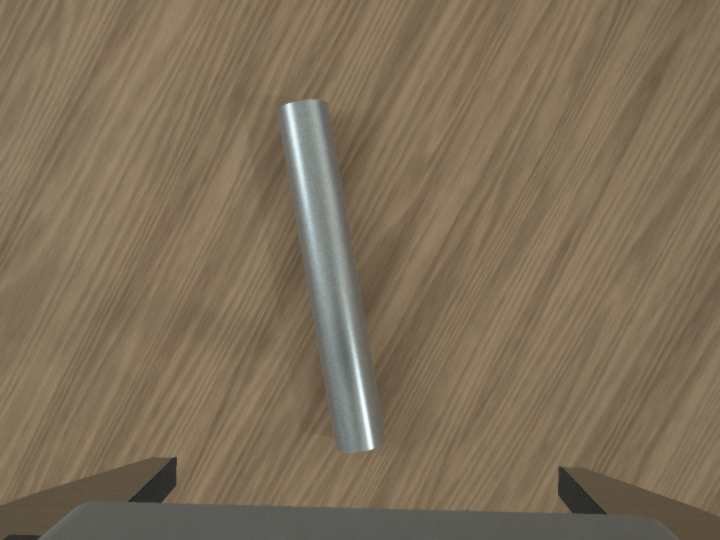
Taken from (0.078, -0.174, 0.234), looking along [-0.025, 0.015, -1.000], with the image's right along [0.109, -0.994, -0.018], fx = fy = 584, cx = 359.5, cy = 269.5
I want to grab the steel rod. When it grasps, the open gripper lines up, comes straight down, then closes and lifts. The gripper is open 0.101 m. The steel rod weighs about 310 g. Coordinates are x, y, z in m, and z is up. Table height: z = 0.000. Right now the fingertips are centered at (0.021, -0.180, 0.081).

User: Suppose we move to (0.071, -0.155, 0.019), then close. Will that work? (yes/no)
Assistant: no

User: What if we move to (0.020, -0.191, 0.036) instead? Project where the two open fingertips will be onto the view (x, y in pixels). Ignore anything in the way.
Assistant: (251, 430) and (547, 437)

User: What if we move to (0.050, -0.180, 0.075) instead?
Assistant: (194, 358) and (563, 366)

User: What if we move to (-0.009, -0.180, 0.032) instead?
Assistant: (214, 502) and (503, 509)

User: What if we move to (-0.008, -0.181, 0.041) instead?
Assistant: (211, 510) and (513, 518)

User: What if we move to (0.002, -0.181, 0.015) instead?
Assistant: (232, 456) and (499, 463)

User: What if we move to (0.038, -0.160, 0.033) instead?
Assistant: (170, 366) and (461, 372)

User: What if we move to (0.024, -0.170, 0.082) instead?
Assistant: (139, 454) and (522, 463)
